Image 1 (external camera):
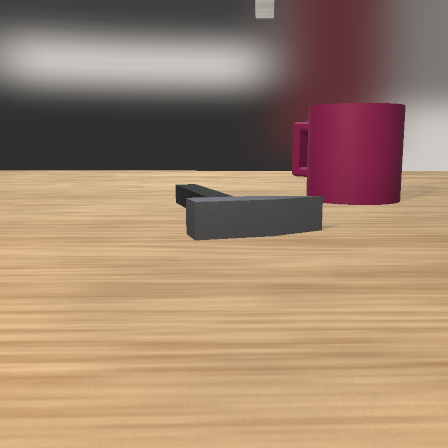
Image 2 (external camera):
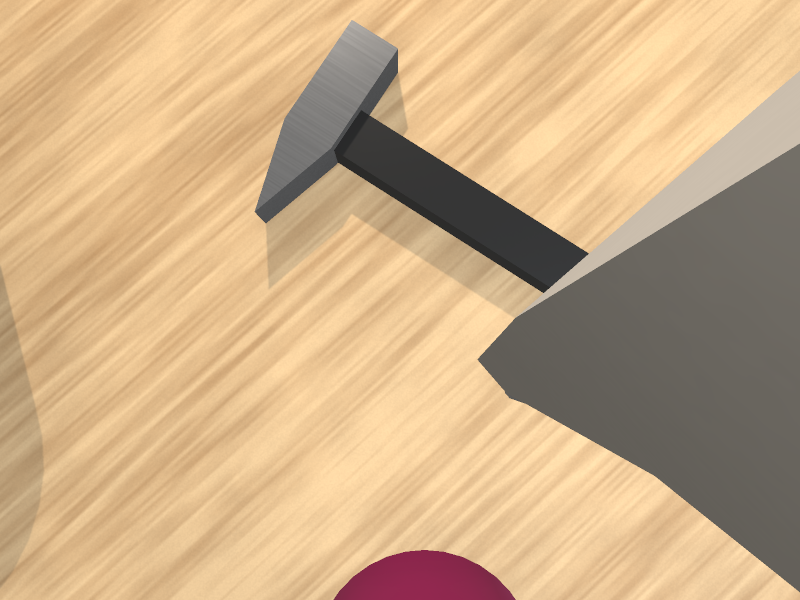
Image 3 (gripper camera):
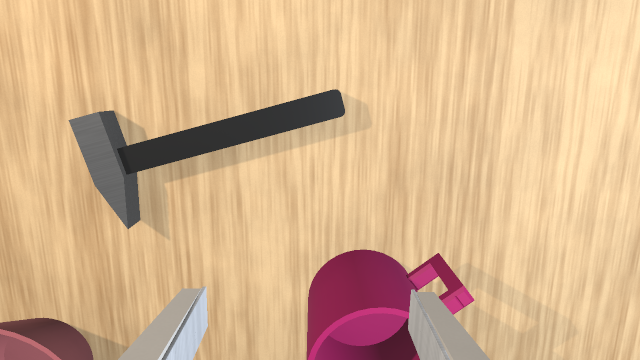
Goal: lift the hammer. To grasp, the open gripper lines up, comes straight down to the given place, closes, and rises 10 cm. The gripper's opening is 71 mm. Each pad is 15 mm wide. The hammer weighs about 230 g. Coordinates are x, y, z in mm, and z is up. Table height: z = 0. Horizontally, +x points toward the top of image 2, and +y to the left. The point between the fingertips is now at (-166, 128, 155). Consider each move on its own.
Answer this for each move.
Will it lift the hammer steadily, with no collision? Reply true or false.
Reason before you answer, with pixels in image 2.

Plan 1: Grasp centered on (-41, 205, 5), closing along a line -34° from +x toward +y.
Open fingertips: (264, 182) and (368, 35)
Their height above the table: 5 mm
Way in: a finger hits the hammer at (272, 182).
Answer: false

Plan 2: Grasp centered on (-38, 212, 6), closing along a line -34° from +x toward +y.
Open fingertips: (247, 172) and (352, 25)
Their height above the table: 6 mm
Way in: clear.
The fingers overlap it by 14 mm from their tips.
They meet a corner or a slope.
That's too steep for friction to hold.
Answer: false

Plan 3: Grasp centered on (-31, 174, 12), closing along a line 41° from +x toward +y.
Open fingertips: (337, 6) and (460, 143)
Their height above the table: 12 mm
Way in: clear.
The fingers overlap it by 8 mm from their tips.
Width at the pads: 21 mm
Once gripped, the pads press on it head-on.
Weight: about 230 g
Center of mass: (351, 129), 30 mm horizontally from the middle of where it's gripped
The pads can hold that.
Answer: true

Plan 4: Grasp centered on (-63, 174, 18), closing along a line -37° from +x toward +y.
Open fingertips: (337, 228) and (454, 76)
Their height above the table: 18 mm
Way in: clear.
Between the pads: nothing. They close 3 mm short of it.
Answer: false

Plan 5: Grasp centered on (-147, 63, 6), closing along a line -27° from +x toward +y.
Open fingertips: (654, 467) and (733, 297)
Their height above the table: 6 mm
Way in: clear.
The fingers overlap it by 10 mm from their tips.
They meet a corner or a slope.
That's too steep for friction to hold.
Answer: false

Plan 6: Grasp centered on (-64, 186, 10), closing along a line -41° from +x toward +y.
Open fingertips: (302, 232) and (425, 93)
Their height above the table: 10 mm
Way in: clear.
The fingers overlap it by 5 mm from their tips.
Width at the pads: 18 mm
Once gripped, the pads press on it head-on.
Weight: about 230 g
Center of mass: (351, 129), 12 mm horizontally from the middle of where it's gripped
The pads can hold that.
Answer: true

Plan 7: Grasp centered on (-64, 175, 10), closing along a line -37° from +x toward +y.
Open fingertips: (338, 234) and (451, 87)
Their height above the table: 10 mm
Way in: clear.
The fingers overlap it by 5 mm from their tips.
Width at the pads: 19 mm
Once gripped, the pads press on it head-on.
Weight: about 230 g
Center of mass: (351, 129), 21 mm horizontally from the middle of where it's gripped
The pads can hold that.
Answer: true

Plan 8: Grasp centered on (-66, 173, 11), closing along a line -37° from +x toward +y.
Open fingertips: (342, 239) and (455, 92)
Their height above the table: 11 mm
Way in: clear.
The fingers overlap it by 5 mm from their tips.
Width at the pads: 19 mm
Once gripped, the pads press on it head-on.
Weight: about 230 g
Center of mass: (351, 129), 23 mm horizontally from the middle of where it's gripped
The pads can hold that.
Answer: true
